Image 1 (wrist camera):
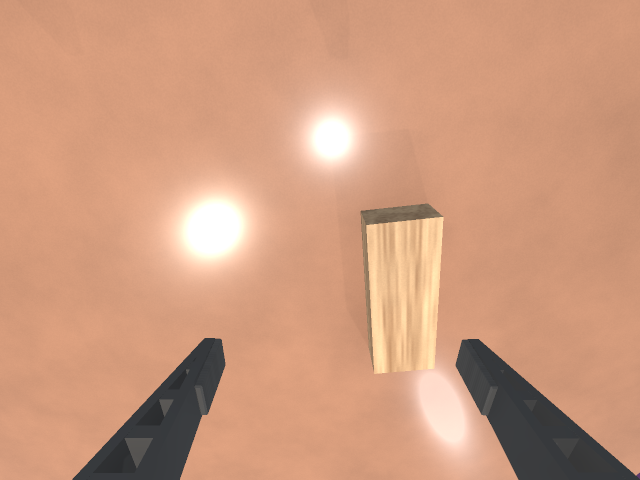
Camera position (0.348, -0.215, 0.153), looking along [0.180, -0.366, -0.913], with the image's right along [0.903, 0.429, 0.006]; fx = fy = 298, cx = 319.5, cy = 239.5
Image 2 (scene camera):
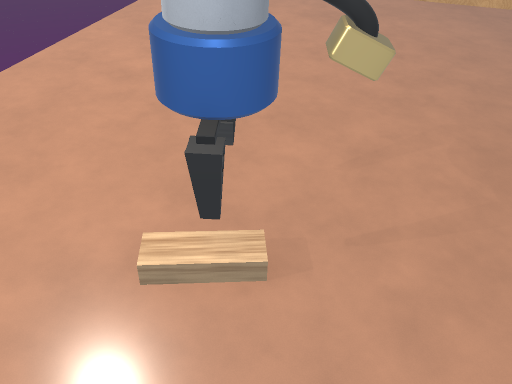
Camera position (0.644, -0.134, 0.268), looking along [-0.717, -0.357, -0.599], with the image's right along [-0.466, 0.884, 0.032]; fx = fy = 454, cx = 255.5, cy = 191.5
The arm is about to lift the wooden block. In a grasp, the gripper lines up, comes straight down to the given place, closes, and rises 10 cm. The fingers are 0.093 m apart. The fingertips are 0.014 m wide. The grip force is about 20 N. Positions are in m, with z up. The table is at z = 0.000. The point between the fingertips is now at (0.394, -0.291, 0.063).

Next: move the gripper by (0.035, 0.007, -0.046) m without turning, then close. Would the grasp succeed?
Yes.
